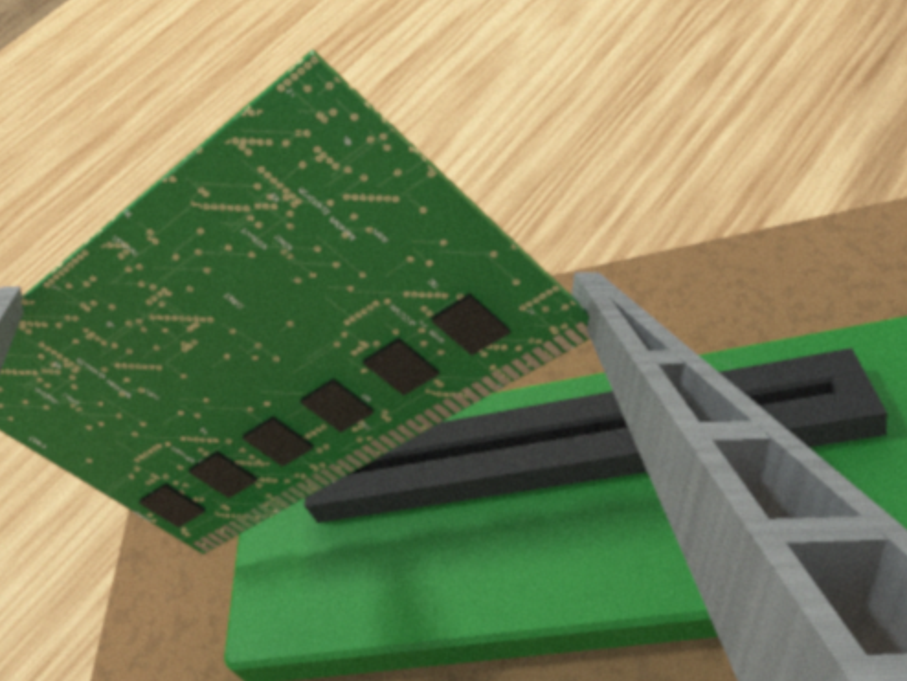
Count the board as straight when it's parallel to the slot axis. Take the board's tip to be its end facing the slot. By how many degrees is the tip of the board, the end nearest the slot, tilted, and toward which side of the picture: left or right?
19° to the right
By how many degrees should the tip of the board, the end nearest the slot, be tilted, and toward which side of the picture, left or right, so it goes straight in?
19° to the left
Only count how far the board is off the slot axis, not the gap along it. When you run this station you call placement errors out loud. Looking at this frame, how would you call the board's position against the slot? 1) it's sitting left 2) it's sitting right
1
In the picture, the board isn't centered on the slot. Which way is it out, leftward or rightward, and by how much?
Leftward, 31.2 mm
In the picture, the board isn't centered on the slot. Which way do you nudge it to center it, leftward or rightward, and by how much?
Rightward, 31.2 mm
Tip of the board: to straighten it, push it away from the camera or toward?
Away
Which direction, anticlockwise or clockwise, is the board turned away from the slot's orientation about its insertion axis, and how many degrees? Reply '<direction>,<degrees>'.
anticlockwise,3
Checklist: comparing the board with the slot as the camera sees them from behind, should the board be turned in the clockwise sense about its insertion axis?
Yes
